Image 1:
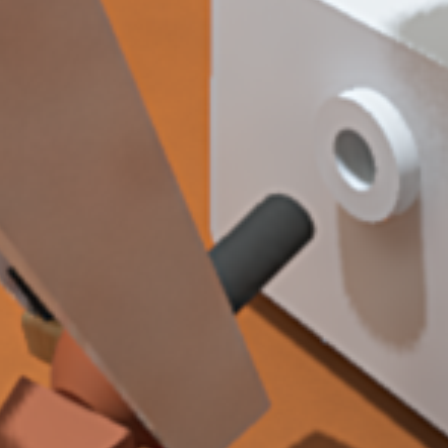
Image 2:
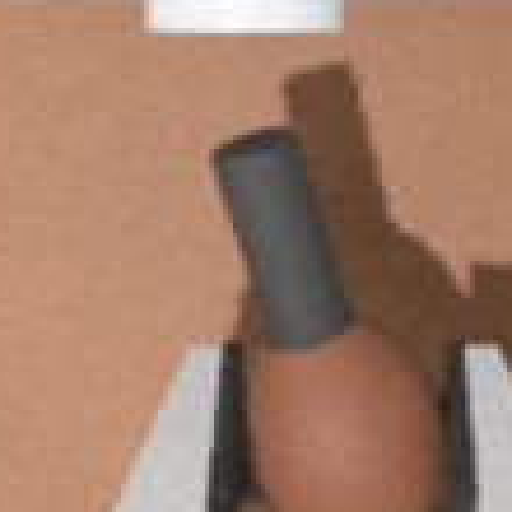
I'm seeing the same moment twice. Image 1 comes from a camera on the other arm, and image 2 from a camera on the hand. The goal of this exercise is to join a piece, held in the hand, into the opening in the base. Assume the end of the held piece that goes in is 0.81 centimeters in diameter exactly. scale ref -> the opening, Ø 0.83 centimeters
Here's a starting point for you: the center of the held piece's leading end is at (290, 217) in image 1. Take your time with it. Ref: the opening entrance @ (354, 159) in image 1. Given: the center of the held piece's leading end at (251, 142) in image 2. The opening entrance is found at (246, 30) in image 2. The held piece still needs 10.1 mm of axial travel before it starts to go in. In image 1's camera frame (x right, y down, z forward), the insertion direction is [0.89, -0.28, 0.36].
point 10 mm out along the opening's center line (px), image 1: (291, 181)
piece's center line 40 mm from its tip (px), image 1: (88, 412)
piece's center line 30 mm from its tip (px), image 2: (343, 432)
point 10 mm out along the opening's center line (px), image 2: (247, 146)
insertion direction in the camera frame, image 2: [0.00, -0.99, -0.11]
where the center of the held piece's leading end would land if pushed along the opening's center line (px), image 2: (250, 29)
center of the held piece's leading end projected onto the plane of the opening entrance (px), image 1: (353, 194)
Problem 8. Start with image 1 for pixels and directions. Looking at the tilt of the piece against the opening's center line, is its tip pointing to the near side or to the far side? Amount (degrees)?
far side, 5°
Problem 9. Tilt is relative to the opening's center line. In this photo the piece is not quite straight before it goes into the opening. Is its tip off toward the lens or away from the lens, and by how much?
Away from the lens, 5°
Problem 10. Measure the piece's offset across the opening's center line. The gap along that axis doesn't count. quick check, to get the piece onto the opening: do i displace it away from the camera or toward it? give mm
toward the camera, 3.2 mm
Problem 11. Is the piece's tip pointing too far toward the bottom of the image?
No
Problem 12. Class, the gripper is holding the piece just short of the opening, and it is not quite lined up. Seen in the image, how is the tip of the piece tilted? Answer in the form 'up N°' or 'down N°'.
up 20°
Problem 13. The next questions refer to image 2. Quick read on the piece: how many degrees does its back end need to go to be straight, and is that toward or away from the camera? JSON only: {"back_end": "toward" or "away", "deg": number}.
{"back_end": "toward", "deg": 12}
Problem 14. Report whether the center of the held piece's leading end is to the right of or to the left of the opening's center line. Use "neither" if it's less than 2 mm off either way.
neither
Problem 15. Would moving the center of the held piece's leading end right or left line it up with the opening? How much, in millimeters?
left, 0.4 mm
